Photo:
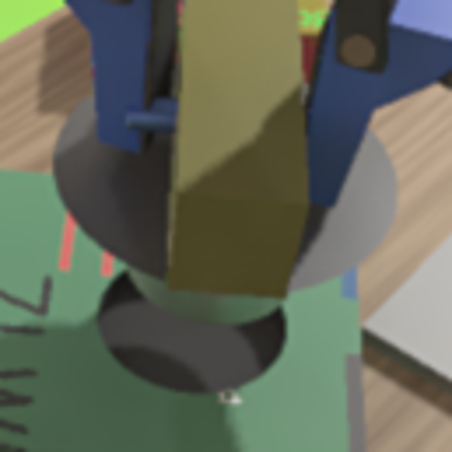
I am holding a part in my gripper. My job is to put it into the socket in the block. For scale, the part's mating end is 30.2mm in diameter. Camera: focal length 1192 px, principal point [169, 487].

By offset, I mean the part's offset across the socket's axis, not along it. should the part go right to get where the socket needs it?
no

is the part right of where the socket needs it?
yes

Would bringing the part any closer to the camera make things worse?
No
